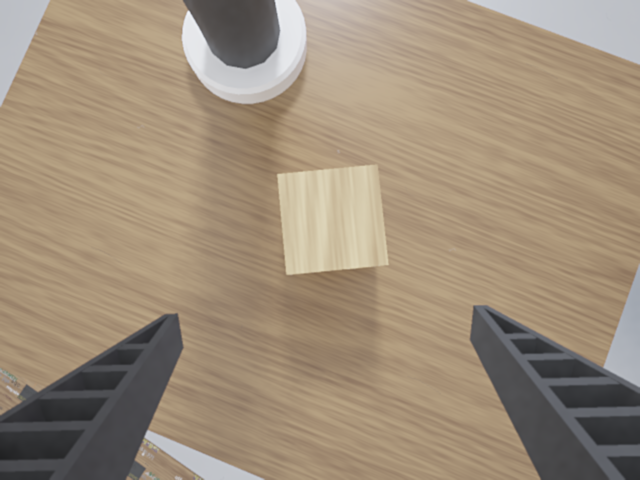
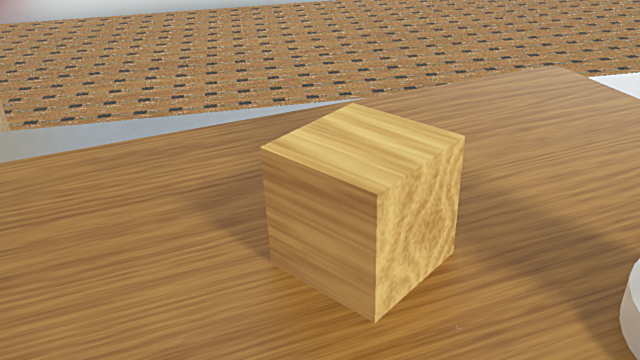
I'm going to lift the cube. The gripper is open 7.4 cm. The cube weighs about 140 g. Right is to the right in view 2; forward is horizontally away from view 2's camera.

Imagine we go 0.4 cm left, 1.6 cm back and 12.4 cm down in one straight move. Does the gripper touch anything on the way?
No
